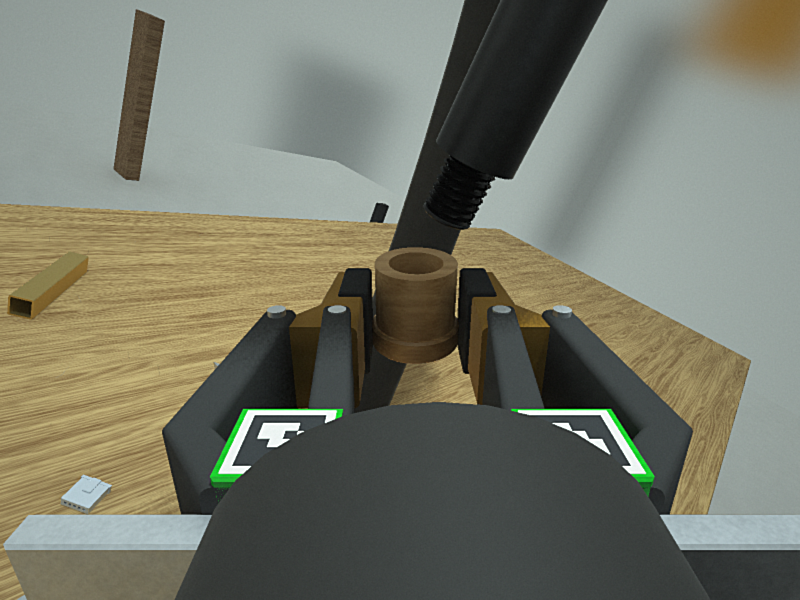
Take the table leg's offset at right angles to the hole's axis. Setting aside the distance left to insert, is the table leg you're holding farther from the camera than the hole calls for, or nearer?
Farther

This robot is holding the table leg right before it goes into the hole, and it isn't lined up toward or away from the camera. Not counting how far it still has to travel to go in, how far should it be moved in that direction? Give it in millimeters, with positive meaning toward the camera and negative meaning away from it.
+6.2 mm

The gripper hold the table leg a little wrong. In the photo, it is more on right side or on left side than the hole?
Right side

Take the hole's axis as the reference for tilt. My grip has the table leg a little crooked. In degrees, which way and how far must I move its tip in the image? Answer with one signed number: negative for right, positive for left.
-23°

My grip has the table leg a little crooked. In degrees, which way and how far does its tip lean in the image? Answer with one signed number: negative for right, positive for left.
23°

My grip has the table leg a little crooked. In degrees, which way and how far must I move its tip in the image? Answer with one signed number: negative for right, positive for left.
-23°

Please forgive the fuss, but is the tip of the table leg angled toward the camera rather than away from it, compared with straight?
No
